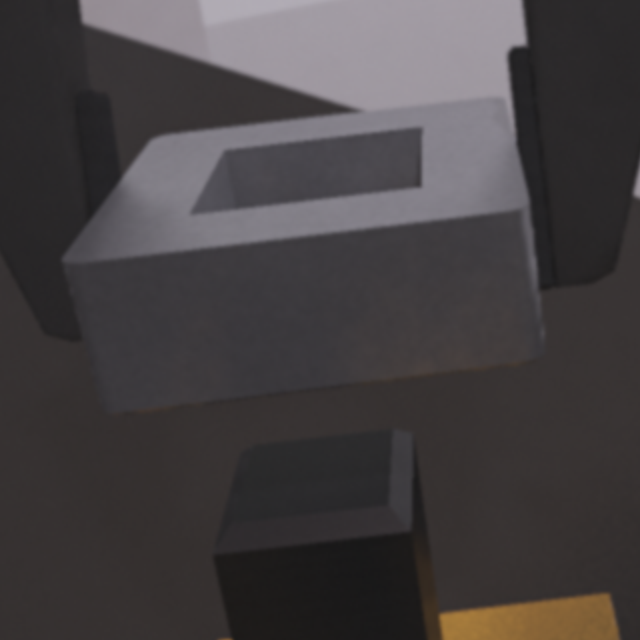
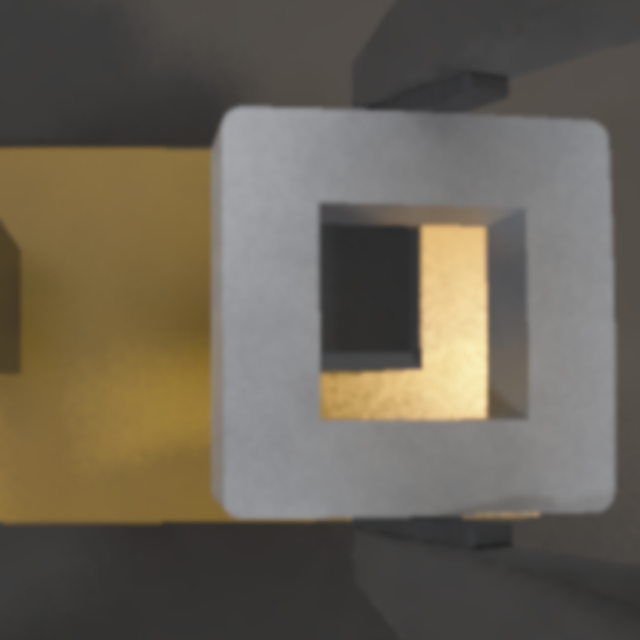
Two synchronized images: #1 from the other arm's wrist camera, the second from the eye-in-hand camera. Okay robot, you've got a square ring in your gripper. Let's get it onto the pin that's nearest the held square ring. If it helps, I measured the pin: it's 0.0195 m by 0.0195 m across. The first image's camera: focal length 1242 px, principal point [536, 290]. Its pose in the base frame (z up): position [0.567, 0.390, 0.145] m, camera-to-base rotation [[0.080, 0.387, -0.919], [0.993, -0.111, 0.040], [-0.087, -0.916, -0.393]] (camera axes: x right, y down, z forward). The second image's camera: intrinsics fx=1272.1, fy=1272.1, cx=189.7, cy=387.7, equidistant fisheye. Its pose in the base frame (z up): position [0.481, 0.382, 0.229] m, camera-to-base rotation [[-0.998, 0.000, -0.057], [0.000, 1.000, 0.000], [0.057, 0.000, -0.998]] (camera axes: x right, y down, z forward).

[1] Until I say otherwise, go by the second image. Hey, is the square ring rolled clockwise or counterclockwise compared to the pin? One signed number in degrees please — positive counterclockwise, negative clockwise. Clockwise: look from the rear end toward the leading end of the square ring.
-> 0
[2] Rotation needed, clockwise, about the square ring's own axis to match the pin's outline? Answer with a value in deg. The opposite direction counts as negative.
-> 0
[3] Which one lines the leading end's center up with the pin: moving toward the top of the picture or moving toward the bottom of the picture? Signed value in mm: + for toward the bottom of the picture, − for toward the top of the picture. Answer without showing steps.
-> -4.9
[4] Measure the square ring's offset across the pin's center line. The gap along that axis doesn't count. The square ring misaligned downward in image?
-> Yes
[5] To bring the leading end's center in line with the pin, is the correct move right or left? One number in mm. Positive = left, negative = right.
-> 1.6
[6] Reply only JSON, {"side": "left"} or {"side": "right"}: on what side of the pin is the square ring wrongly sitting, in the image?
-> {"side": "right"}
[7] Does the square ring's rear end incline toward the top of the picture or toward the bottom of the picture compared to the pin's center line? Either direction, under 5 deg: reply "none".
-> none
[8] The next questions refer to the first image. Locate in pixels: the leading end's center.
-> [339, 301]
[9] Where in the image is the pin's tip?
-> [317, 473]
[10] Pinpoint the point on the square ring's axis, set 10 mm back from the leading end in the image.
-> [322, 207]
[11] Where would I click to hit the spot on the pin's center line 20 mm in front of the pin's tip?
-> [285, 298]
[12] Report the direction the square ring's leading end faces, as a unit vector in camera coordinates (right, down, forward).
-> [0.10, 0.92, 0.39]
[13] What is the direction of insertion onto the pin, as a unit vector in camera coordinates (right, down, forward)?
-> [0.09, 0.92, 0.39]
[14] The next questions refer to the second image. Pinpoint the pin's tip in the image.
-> [347, 288]
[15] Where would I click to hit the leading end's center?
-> [393, 321]
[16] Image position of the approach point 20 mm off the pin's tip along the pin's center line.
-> [381, 273]
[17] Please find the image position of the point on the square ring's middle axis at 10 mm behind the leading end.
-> [415, 314]
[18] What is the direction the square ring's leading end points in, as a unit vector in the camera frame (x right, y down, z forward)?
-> [-0.06, 0.01, 1.00]
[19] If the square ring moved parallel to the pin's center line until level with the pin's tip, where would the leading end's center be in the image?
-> [360, 329]
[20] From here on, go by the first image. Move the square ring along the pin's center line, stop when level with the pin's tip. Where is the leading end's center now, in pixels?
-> [364, 459]
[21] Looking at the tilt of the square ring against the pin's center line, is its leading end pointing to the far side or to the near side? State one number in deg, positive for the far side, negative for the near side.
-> 0
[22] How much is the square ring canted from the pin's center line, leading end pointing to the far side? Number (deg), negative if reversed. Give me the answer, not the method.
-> 0
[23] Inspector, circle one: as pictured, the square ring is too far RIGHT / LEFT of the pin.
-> Right
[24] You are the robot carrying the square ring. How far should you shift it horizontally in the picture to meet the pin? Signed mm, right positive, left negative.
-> -5.1 mm
